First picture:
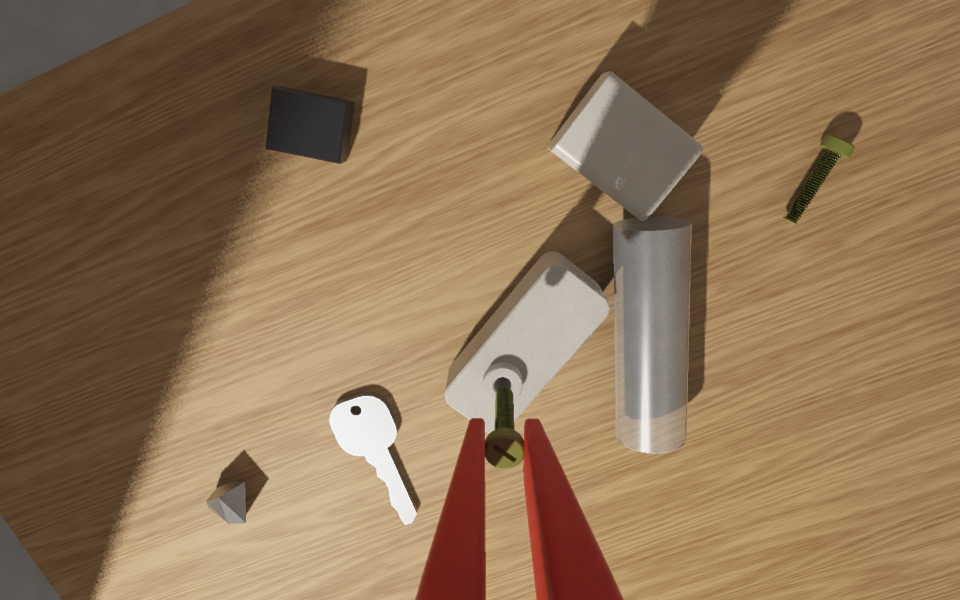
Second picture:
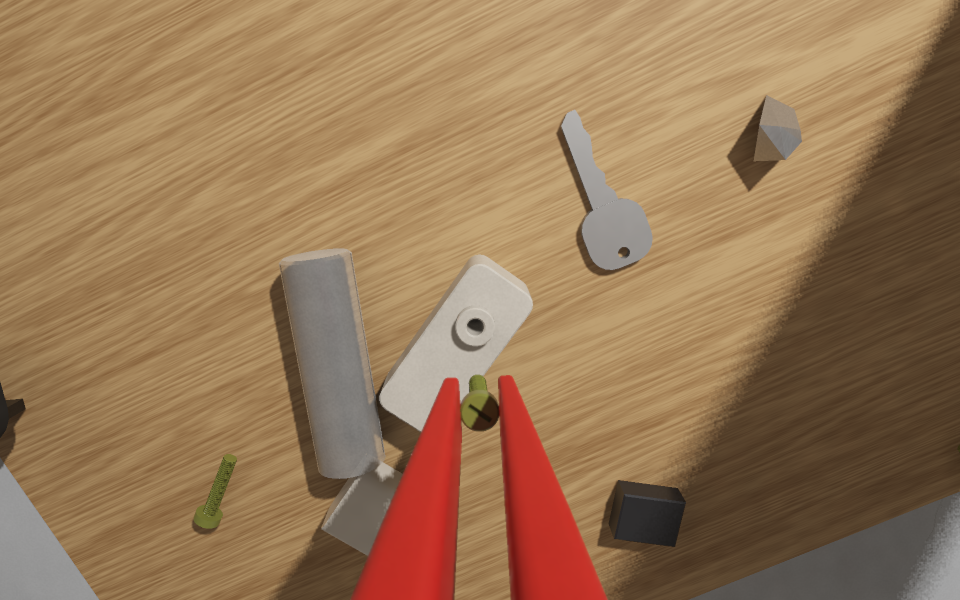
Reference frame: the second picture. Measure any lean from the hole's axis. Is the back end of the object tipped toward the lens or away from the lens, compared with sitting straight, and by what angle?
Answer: Toward the lens, 5°
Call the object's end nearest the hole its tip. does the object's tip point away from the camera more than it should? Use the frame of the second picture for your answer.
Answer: yes
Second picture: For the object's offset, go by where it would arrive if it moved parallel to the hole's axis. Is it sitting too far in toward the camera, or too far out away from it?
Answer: Too far out away from it
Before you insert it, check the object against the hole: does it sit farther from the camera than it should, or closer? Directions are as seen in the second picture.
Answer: Farther
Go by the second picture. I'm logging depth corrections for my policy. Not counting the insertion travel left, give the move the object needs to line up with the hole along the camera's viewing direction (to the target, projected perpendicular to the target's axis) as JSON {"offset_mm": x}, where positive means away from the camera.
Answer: {"offset_mm": -9}
